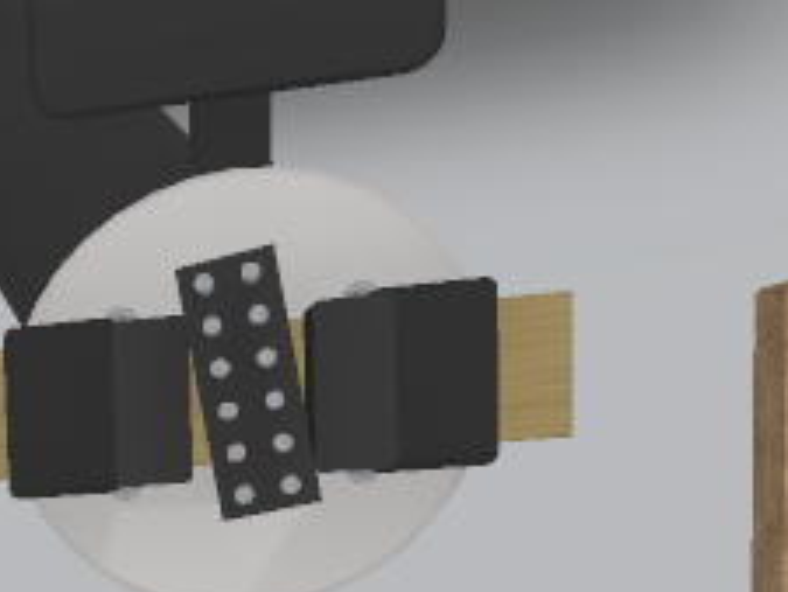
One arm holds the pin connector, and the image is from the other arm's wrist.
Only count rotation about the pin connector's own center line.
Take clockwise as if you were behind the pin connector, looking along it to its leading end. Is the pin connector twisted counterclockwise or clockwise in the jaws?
Clockwise
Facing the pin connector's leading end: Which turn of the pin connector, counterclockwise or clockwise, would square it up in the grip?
Clockwise
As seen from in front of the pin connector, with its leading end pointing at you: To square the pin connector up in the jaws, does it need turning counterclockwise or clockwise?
Clockwise
